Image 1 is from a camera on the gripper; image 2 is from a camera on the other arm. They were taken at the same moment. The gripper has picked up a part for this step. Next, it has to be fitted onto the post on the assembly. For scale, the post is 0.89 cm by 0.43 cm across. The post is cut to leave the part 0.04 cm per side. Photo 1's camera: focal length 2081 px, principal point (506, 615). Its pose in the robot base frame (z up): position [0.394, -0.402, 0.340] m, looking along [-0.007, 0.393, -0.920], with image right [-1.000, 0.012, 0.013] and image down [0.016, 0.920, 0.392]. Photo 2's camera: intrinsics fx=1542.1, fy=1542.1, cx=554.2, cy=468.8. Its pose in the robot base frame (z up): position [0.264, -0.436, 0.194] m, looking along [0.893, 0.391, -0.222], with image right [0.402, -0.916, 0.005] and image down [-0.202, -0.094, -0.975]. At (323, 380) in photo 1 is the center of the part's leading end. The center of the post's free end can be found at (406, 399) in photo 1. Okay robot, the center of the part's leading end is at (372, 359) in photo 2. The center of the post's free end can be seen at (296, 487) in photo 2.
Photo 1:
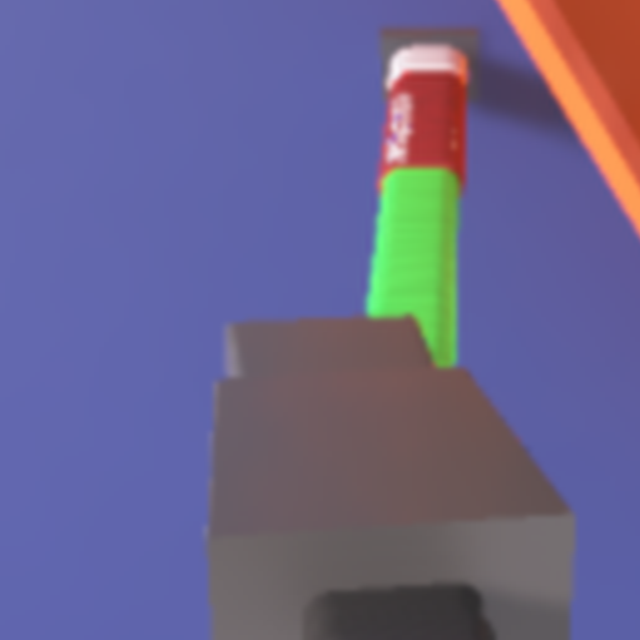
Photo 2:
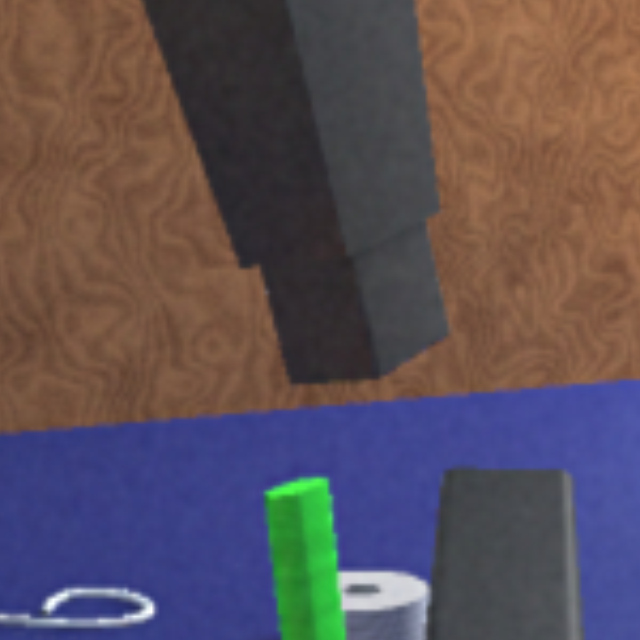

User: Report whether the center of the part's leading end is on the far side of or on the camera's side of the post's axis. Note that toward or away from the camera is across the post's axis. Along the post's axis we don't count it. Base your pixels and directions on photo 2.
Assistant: Far side

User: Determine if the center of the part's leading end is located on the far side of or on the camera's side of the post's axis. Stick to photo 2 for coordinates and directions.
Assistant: Far side

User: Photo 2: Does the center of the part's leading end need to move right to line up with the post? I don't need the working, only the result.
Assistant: No

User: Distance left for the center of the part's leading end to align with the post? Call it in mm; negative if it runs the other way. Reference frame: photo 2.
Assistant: 9.6

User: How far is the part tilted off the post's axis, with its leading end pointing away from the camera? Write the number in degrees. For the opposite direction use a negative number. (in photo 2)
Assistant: 7

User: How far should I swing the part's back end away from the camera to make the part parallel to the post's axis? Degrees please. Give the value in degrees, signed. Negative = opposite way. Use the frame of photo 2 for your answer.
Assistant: 7

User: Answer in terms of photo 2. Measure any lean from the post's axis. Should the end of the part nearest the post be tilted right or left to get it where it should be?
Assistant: left

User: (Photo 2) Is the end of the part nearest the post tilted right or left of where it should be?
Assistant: right

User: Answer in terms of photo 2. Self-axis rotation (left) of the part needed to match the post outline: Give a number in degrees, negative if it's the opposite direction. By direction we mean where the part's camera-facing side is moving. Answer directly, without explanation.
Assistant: -2
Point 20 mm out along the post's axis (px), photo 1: (399, 492)
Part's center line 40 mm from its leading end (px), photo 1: (389, 616)
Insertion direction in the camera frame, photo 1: [-0.01, -0.48, 0.88]
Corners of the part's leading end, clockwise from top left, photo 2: (286, 386), (365, 340), (453, 333), (379, 380)
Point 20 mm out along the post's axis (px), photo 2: (274, 303)
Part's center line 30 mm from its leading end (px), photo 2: (306, 81)
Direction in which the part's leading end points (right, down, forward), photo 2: [0.19, 0.93, 0.32]
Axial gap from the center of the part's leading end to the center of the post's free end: 12.9 mm
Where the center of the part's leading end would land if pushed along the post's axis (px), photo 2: (384, 475)
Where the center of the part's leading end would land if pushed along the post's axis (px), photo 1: (332, 326)
